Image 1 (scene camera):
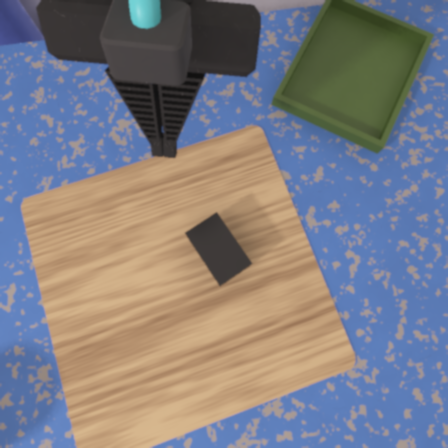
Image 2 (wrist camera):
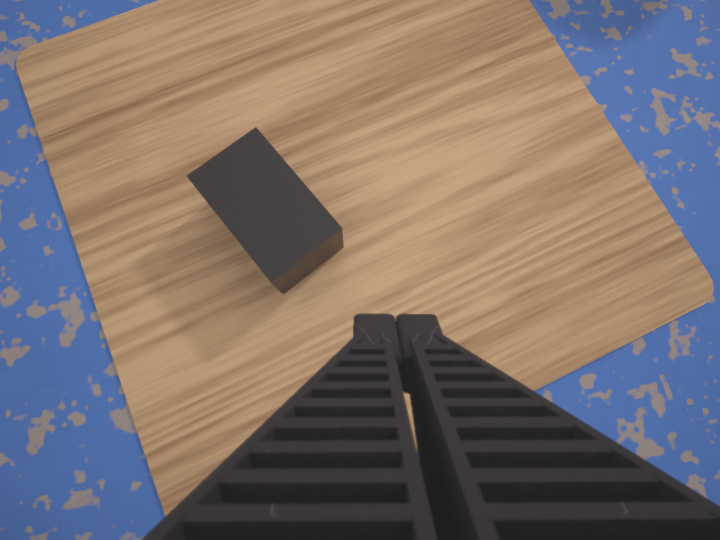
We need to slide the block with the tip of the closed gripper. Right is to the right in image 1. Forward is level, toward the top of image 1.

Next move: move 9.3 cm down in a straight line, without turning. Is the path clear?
Yes
